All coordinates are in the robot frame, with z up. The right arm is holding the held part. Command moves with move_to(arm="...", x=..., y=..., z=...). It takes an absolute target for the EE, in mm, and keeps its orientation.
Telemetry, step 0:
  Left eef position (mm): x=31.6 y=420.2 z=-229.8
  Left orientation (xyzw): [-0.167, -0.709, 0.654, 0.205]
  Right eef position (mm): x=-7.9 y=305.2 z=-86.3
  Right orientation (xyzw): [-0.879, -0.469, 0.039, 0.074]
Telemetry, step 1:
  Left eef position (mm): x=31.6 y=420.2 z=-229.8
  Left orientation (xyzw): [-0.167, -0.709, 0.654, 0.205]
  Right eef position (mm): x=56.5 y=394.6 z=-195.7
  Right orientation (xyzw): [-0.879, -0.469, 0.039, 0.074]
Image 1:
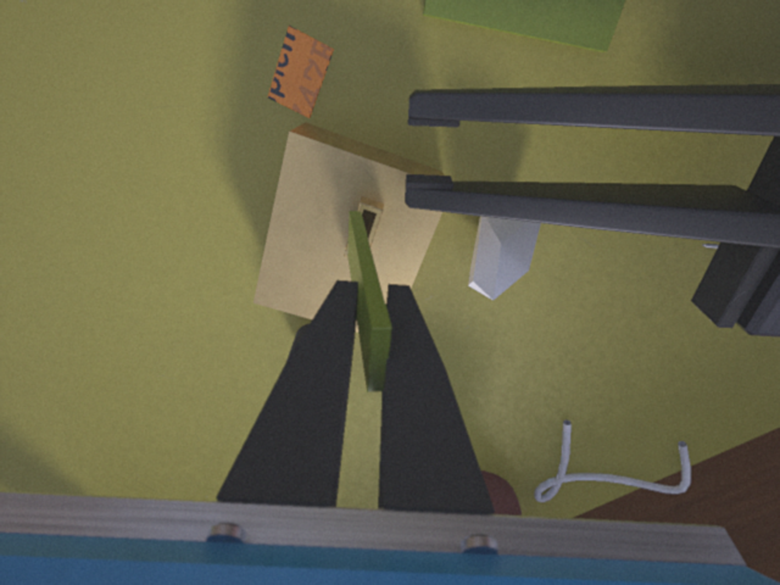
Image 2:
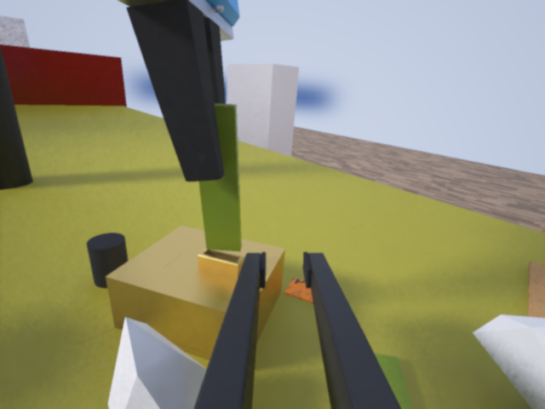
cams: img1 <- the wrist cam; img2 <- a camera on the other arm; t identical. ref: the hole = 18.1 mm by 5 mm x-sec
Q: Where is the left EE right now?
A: x=31.6 y=420.2 z=-229.8
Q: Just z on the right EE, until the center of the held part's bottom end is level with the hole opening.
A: move_to(arm="right", x=56.5, y=394.6, z=-198.1)
